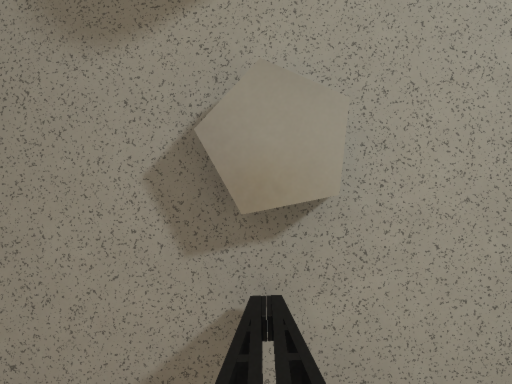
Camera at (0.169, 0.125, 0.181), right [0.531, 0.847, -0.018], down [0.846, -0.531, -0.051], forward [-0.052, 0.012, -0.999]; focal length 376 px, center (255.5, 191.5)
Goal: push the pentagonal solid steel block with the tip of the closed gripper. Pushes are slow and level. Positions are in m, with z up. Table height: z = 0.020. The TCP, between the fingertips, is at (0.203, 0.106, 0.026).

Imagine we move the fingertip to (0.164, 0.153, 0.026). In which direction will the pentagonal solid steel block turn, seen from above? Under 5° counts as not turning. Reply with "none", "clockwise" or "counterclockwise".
counterclockwise
